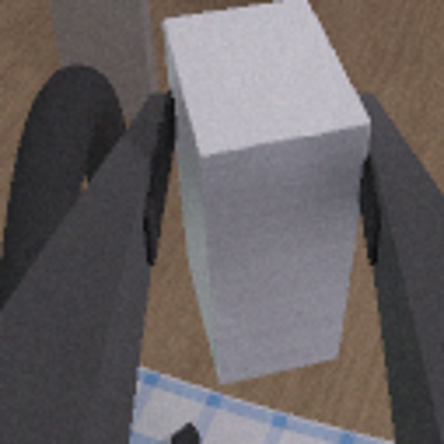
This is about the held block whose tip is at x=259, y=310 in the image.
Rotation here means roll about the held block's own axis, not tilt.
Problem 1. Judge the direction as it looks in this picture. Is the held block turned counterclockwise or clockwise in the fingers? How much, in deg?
counterclockwise, 15°
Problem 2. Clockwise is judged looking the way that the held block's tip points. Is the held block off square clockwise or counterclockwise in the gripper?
counterclockwise
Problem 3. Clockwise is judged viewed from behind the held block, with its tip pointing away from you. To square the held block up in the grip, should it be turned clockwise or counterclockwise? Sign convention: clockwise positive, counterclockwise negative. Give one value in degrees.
15
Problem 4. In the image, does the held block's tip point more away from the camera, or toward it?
away
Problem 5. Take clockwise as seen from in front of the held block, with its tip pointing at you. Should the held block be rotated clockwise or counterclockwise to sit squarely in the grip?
counterclockwise
